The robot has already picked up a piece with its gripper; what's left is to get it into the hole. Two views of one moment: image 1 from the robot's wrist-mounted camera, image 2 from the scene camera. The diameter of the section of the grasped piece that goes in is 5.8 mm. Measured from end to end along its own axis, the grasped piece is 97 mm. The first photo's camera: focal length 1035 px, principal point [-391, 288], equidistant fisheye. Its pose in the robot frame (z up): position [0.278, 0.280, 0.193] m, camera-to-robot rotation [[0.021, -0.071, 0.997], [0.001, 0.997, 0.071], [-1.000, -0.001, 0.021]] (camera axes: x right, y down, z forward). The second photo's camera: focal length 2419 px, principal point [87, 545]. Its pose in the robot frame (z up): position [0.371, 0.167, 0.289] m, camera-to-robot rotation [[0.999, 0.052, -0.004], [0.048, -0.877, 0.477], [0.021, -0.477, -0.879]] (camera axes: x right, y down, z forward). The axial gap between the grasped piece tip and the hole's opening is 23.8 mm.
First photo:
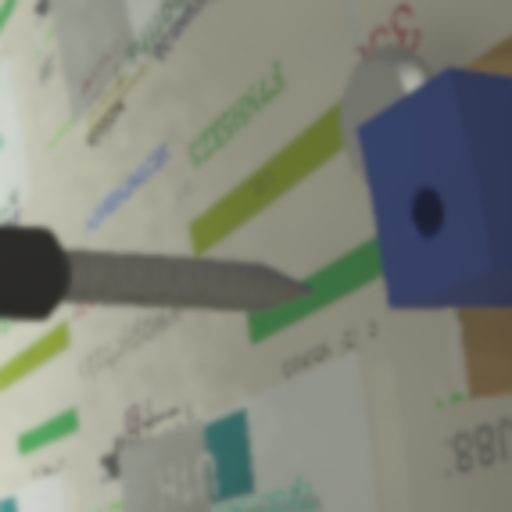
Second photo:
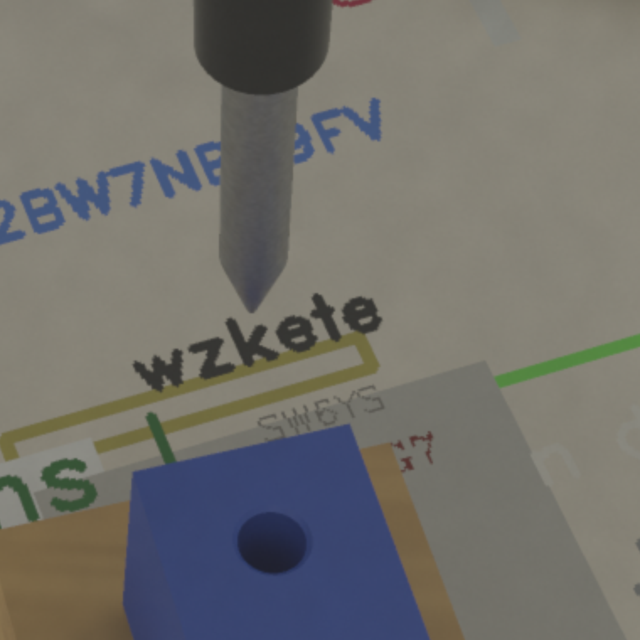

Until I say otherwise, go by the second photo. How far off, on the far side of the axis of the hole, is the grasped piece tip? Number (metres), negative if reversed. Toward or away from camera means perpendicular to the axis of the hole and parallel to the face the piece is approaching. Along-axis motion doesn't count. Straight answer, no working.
0.009

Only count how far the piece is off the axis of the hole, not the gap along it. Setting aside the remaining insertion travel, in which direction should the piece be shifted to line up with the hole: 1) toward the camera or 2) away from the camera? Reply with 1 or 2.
1

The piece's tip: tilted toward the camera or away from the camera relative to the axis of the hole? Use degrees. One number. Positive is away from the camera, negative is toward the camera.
3.3

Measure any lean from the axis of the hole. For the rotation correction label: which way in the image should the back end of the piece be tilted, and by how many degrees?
Right, 3.1°

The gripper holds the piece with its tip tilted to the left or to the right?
The tip is tilted to the right.
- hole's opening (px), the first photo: [425, 212]
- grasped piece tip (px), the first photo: [310, 290]
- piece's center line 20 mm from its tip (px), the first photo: [181, 282]
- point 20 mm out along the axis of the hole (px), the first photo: [316, 207]
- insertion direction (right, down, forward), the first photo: [1.00, 0.00, -0.02]
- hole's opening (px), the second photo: [272, 540]
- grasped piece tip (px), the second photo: [251, 309]
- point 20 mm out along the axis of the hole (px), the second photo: [292, 430]
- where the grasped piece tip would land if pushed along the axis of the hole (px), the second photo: [231, 447]
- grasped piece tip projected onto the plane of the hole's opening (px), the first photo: [442, 290]

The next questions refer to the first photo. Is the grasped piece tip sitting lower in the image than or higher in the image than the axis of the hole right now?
lower

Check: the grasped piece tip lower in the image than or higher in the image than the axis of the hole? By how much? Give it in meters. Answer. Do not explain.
0.010 m lower

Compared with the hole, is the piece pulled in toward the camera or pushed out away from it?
Pulled in

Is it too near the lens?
Yes

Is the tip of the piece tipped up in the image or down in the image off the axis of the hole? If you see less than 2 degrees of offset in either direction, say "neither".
down
